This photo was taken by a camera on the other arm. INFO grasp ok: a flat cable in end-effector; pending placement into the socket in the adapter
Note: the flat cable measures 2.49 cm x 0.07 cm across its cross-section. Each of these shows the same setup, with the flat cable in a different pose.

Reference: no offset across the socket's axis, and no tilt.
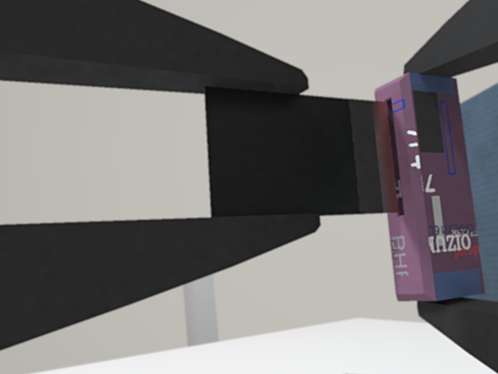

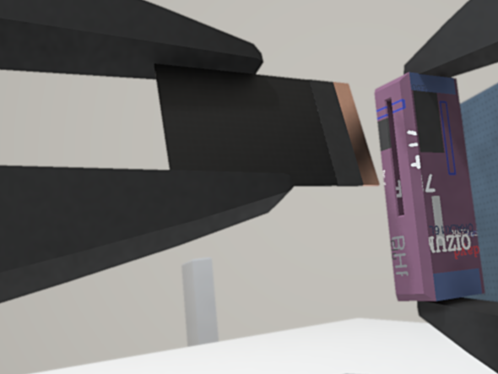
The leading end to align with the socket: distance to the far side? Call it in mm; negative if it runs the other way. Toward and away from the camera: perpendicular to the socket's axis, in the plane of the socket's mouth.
1.0

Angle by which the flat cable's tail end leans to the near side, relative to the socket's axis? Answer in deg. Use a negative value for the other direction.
0

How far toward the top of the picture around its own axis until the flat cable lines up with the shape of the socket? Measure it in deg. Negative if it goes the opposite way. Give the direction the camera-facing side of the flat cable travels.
-18

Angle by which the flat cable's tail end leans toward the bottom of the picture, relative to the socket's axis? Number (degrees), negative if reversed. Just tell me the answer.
0

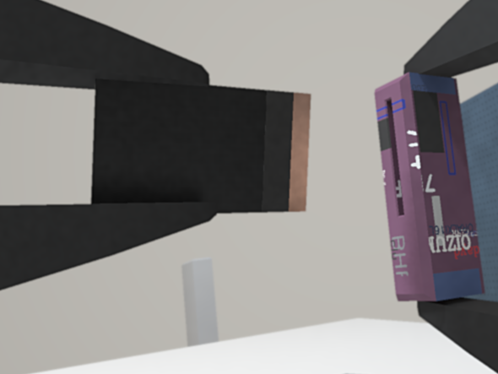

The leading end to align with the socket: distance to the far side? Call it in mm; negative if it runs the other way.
-5.5

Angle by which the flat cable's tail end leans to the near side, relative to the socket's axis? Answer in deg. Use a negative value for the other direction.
-3

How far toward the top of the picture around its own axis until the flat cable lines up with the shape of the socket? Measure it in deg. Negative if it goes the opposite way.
14

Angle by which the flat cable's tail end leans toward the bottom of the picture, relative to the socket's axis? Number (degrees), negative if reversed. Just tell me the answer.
0
